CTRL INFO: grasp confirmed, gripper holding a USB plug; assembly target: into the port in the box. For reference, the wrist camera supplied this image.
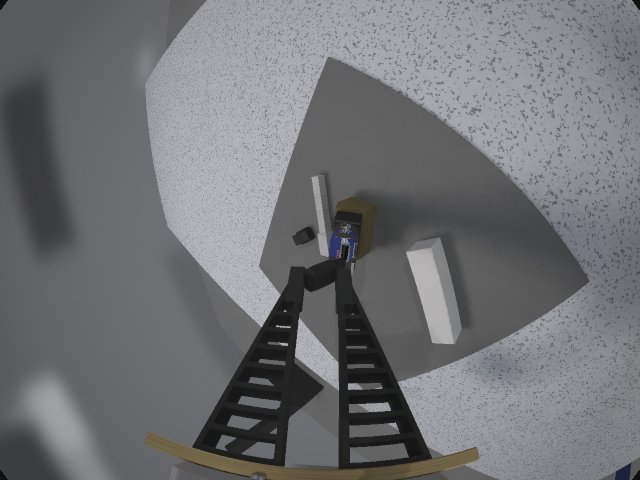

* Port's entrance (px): [344, 252]
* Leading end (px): [342, 266]
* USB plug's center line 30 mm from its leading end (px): [311, 279]
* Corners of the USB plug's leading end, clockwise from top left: [341, 257], [346, 259], [343, 275], [338, 272]
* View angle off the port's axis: 34°
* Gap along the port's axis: 8.6 mm
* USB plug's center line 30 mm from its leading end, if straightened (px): [334, 296]

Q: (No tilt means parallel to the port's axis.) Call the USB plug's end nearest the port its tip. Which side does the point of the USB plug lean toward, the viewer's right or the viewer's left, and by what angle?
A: The viewer's right, 31°

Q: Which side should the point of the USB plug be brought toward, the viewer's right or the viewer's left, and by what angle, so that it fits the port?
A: The viewer's left, 31°

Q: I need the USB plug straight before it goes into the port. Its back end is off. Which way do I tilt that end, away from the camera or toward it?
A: Away from the camera.

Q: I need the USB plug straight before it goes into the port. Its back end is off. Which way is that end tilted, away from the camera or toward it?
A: Toward the camera.

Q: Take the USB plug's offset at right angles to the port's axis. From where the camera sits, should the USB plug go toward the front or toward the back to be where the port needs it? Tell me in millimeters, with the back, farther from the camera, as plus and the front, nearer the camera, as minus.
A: -5.4 mm
